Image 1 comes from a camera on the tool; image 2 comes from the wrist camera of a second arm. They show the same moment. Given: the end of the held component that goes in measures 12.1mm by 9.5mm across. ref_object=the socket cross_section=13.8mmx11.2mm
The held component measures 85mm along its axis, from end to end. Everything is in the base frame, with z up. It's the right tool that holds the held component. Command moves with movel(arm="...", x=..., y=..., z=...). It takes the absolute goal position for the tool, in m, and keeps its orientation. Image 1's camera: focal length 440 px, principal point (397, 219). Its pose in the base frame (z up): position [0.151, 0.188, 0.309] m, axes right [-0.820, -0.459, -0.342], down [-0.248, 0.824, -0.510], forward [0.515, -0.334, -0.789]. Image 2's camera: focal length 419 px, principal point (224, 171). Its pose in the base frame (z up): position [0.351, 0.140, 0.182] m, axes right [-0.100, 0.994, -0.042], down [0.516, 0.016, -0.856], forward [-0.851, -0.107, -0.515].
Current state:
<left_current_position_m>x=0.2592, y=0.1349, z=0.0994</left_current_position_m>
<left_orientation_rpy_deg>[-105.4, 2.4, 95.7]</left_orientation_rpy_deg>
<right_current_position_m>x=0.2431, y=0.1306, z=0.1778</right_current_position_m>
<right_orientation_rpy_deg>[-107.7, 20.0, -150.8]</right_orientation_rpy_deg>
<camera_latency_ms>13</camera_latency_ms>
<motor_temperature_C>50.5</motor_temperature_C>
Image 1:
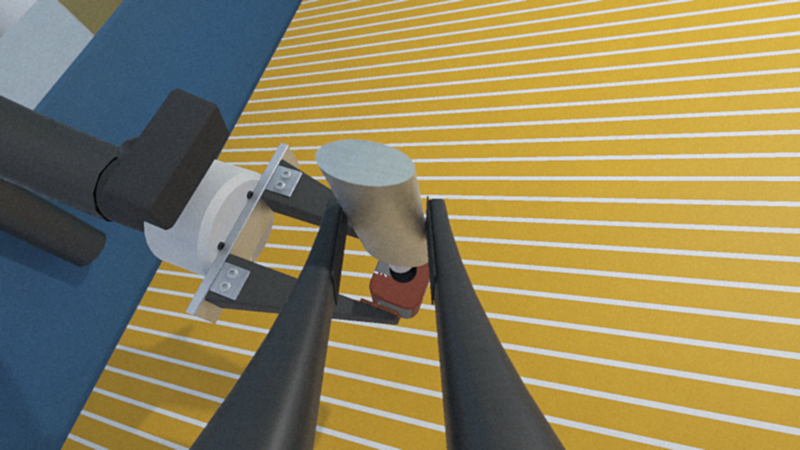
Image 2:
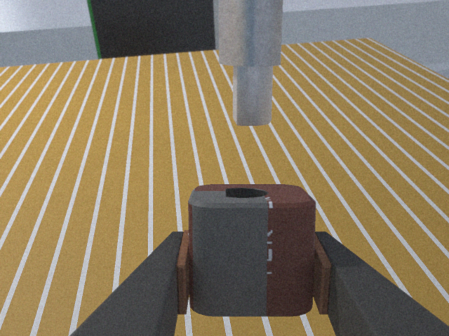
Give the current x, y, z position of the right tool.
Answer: x=0.2431, y=0.1306, z=0.1778
